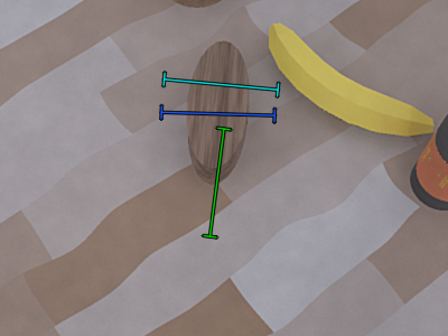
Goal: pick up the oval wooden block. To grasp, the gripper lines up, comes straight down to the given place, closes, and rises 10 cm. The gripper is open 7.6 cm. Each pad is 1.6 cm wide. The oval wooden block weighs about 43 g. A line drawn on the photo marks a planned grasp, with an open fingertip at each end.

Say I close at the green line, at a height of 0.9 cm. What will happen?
A finger hits the oval wooden block on the way in.
